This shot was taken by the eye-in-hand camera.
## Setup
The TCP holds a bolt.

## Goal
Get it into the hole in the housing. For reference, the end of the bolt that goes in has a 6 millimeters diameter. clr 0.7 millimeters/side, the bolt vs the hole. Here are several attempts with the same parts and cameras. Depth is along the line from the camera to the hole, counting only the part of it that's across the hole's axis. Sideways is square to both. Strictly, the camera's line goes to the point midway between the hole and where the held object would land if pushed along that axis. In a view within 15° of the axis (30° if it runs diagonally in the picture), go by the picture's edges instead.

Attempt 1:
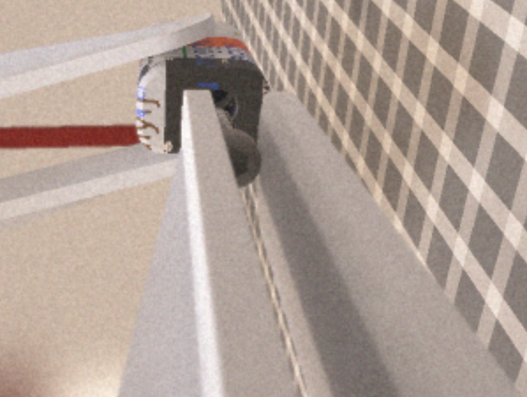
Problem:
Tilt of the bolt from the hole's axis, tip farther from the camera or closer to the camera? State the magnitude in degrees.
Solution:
Farther, 3°
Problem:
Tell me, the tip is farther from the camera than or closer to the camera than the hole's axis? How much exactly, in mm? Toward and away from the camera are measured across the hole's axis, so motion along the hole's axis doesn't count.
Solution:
Closer, 0.4 mm
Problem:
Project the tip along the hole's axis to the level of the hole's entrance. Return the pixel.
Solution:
(213, 107)
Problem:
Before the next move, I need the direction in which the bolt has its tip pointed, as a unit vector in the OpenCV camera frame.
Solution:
[-0.06, -0.27, 0.96]

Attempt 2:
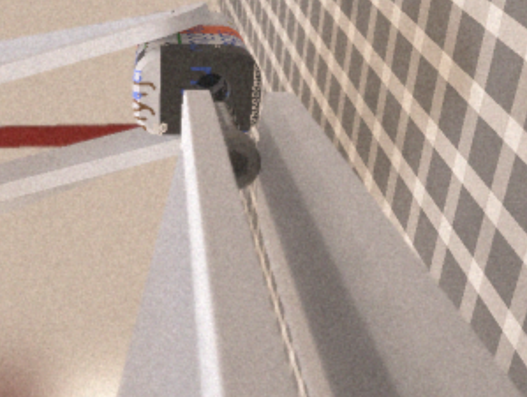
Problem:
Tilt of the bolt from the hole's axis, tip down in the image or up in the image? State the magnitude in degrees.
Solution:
0°
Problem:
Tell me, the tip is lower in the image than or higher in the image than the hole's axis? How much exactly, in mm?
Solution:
0.0 mm
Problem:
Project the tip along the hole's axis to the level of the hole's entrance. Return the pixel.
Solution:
(212, 89)
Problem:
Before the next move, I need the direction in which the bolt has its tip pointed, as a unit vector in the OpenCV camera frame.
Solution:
[-0.05, -0.33, 0.94]

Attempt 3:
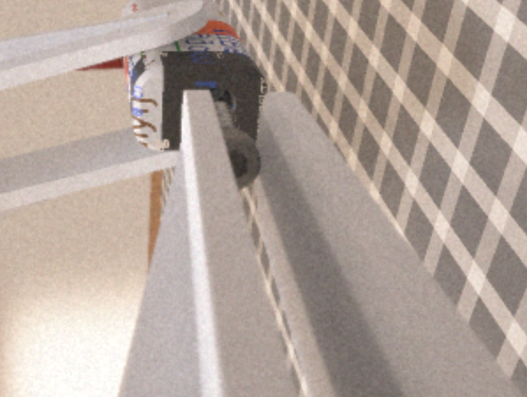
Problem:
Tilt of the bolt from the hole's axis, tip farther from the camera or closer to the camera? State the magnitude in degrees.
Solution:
Farther, 7°
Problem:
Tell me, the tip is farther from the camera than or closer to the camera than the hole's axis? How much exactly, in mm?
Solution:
Closer, 2.1 mm
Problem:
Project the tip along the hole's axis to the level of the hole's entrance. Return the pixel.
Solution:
(211, 97)
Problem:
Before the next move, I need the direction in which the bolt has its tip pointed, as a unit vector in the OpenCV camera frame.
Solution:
[-0.05, -0.33, 0.94]

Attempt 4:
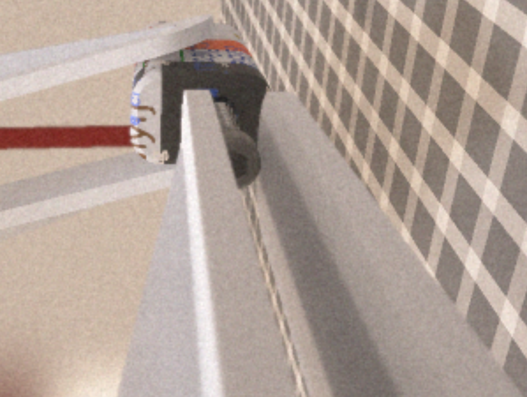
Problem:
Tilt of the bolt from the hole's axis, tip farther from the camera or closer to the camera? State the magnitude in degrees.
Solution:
0°
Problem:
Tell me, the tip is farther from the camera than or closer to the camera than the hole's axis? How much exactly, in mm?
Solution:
Closer, 0.1 mm
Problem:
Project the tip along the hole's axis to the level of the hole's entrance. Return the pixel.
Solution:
(218, 114)
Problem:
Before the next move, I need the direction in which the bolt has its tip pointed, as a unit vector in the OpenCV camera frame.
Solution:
[-0.05, -0.32, 0.94]
